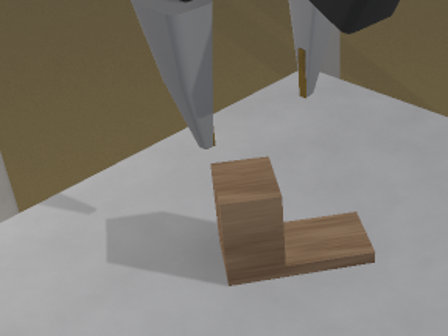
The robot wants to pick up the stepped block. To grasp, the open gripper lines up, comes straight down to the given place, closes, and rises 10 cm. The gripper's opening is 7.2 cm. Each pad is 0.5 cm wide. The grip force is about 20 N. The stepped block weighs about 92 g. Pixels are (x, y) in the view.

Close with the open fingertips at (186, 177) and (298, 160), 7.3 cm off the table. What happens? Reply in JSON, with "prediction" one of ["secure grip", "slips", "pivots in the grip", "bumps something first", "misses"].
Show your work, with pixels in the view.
Way in: clear.
Between the pads: nothing. They close 0.7 cm short of it.
Answer: {"prediction": "misses"}
